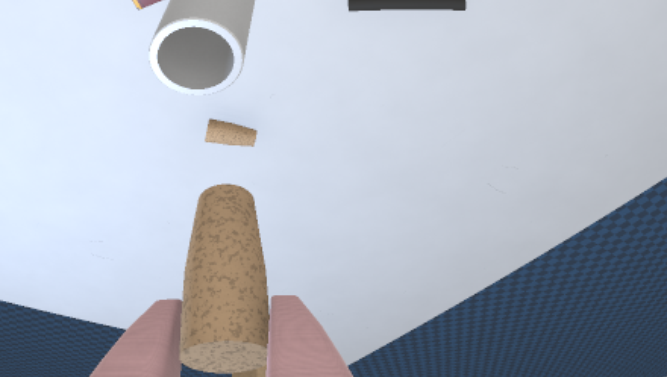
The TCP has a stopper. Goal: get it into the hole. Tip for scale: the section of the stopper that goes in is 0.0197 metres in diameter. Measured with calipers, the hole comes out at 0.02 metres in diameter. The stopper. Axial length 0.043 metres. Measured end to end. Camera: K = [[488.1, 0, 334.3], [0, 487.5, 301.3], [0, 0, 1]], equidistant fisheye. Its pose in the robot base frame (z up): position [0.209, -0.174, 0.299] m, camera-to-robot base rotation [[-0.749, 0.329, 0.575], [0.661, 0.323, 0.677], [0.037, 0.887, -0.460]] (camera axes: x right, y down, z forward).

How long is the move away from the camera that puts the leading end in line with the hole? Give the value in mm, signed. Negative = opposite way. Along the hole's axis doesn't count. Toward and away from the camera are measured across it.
-25.8
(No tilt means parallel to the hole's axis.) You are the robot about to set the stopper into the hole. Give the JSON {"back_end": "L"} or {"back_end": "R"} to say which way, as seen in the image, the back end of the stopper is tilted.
{"back_end": "R"}
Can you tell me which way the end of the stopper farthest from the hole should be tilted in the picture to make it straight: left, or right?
Left
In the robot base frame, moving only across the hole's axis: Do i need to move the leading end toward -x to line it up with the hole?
yes
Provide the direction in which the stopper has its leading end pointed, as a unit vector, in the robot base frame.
[0.03, -0.07, -1.00]
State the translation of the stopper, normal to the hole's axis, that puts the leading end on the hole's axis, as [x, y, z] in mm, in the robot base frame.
[-15.0, -25.7, 0.0]
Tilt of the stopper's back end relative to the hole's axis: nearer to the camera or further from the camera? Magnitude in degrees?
0 degrees
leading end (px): [226, 202]
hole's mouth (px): [195, 59]
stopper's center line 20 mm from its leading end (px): [225, 267]
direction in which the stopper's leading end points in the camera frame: [-0.11, -0.90, 0.43]
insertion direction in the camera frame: [-0.04, -0.89, 0.46]
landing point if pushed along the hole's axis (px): [234, 138]
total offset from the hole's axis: 29.8 mm
